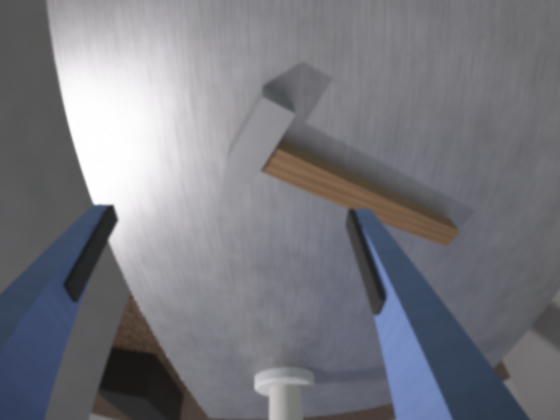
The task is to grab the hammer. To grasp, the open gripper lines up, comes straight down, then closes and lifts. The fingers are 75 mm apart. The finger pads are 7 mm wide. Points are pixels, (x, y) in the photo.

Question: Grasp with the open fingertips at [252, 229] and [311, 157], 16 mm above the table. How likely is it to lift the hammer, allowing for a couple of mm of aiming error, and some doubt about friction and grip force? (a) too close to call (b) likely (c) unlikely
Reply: a
